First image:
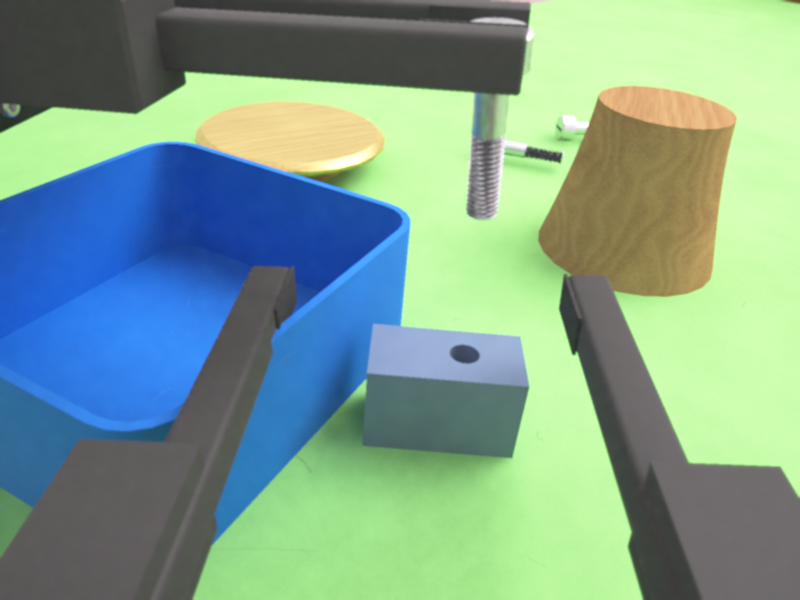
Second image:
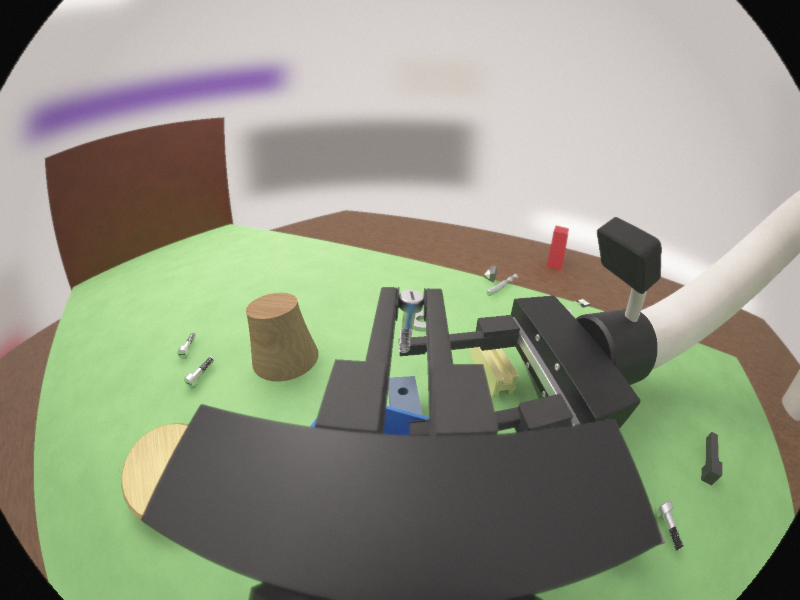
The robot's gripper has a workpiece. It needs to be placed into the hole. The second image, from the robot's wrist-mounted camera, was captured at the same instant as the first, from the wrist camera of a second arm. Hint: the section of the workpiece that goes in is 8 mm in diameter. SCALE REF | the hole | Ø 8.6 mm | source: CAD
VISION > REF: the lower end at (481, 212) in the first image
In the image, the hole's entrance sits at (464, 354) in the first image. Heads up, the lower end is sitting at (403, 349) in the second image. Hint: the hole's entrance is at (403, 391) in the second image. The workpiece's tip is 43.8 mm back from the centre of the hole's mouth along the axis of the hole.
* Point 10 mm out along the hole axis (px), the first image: (469, 325)
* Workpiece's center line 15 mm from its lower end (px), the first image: (486, 156)
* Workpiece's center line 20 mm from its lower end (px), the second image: (407, 326)
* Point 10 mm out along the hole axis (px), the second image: (403, 382)
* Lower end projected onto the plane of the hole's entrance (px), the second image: (402, 392)
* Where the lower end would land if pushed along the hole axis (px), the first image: (459, 352)
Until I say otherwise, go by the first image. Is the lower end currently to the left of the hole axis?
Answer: Yes
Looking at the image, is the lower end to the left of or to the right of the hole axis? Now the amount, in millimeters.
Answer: 1.5 mm left
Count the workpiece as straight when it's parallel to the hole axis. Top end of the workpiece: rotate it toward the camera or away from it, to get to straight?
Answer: Away
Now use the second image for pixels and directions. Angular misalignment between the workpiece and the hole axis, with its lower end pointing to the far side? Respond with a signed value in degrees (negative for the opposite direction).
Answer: 3.7
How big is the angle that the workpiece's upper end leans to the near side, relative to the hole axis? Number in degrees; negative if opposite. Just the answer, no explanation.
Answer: 3.7
